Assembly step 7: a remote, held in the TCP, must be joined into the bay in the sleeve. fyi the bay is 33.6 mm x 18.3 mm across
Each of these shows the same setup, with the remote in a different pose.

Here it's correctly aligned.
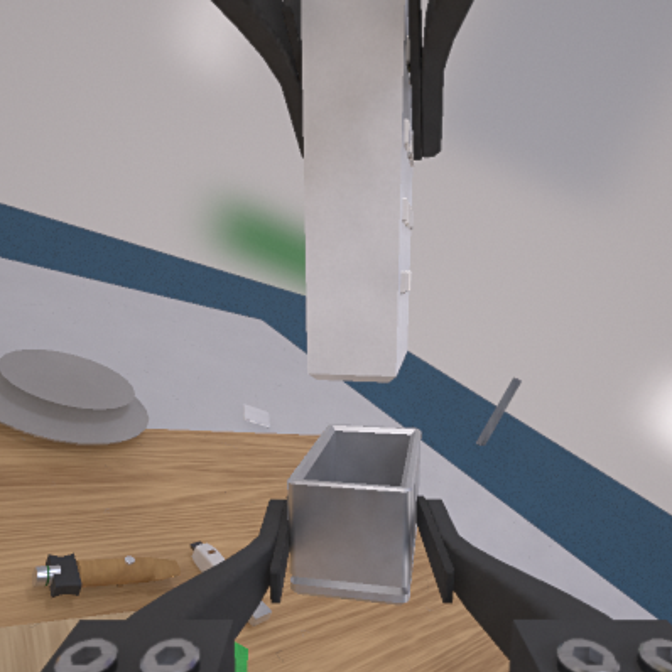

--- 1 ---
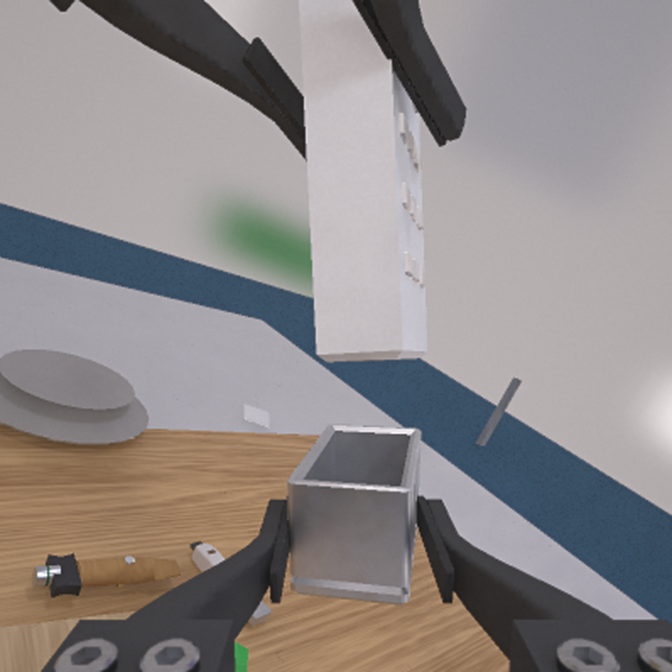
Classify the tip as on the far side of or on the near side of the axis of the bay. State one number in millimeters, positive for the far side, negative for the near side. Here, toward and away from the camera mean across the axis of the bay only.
0.8
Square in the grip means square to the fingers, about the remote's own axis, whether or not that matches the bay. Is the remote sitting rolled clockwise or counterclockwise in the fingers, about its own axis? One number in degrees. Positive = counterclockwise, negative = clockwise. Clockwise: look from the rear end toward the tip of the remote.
25
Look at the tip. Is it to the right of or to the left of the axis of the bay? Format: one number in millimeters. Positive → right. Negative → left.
3.0
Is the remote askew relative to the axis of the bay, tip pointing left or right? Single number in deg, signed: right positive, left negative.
3
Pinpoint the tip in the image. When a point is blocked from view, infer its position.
(378, 359)
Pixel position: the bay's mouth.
(362, 450)
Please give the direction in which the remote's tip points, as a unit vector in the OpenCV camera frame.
[0.05, 1.00, 0.07]
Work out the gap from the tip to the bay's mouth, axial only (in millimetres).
19.3 mm

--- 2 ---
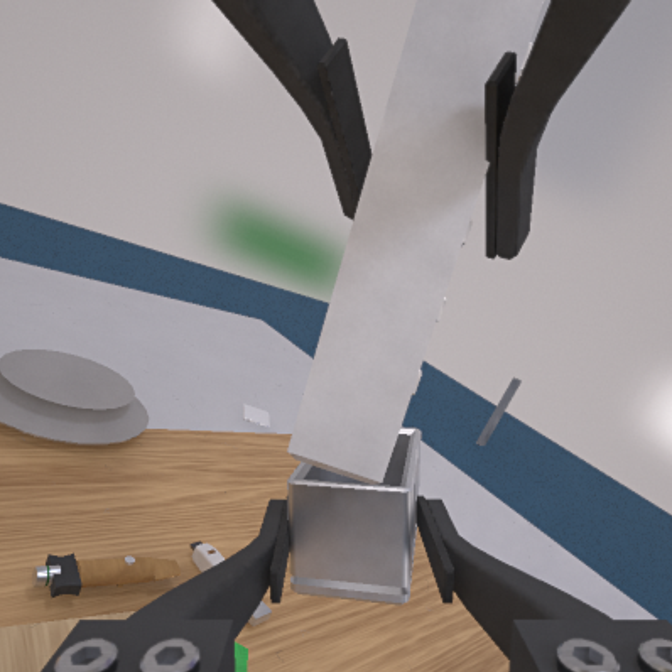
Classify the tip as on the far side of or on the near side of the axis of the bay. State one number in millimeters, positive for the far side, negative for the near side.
-13.2
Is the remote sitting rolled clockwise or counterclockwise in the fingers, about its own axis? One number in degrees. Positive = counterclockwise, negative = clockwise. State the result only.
21
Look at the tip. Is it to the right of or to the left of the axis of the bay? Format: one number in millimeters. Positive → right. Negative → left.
-3.7
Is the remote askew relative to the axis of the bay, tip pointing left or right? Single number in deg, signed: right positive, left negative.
-17
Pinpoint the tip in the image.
(343, 448)
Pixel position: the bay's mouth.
(362, 450)
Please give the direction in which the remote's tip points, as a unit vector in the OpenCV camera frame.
[-0.28, 0.93, 0.23]
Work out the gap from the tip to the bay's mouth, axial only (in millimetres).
5.1 mm

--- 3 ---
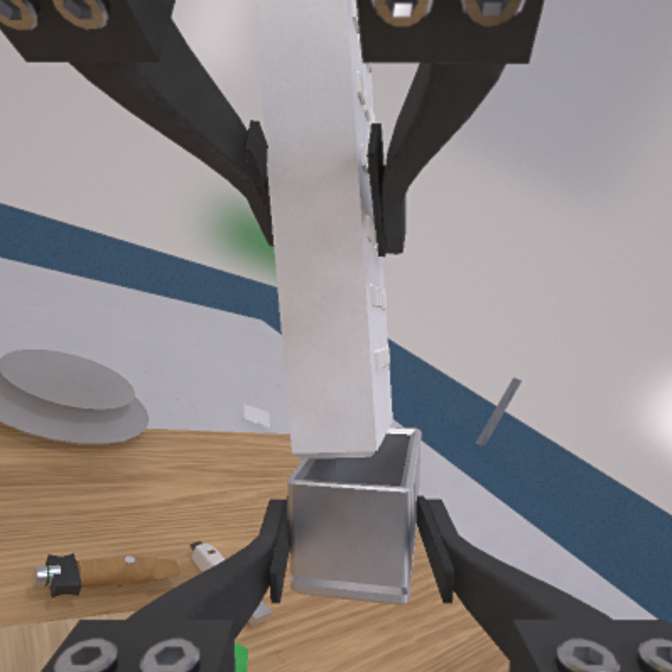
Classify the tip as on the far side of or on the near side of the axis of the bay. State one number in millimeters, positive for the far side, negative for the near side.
-0.6
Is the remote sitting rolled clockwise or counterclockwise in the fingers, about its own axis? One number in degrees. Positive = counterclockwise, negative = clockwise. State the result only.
-1
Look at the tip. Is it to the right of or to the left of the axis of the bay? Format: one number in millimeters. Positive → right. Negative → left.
-2.9
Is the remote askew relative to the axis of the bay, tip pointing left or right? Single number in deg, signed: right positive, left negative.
4
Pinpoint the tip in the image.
(348, 441)
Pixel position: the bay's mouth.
(362, 450)
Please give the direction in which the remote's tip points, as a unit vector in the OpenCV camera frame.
[0.07, 0.99, 0.13]
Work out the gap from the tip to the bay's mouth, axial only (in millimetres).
2.2 mm

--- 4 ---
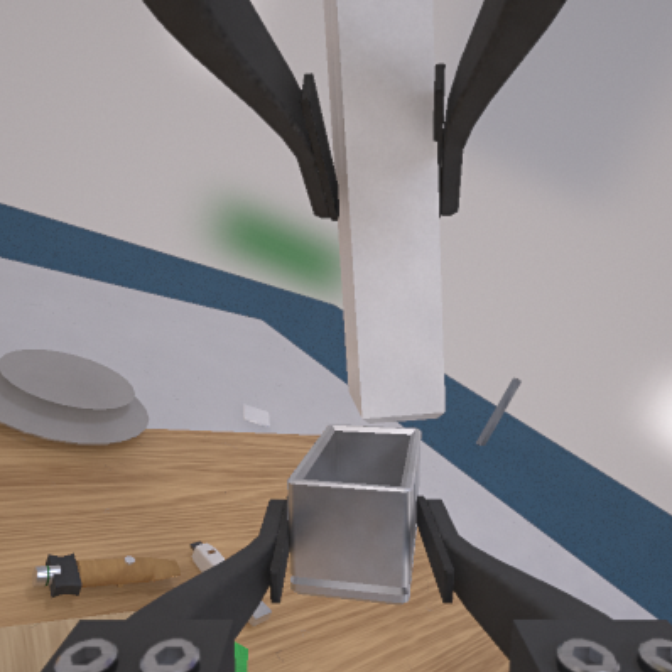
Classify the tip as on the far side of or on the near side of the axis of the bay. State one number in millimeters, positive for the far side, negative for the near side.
5.2
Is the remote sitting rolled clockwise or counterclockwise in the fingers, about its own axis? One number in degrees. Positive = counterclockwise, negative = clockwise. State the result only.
14
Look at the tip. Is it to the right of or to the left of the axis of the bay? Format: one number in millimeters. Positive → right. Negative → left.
5.9
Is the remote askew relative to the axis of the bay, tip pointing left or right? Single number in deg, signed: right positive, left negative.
4
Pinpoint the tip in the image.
(391, 406)
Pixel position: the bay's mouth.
(362, 450)
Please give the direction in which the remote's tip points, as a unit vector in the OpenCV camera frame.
[0.07, 0.98, 0.19]
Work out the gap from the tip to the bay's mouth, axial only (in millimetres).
8.4 mm
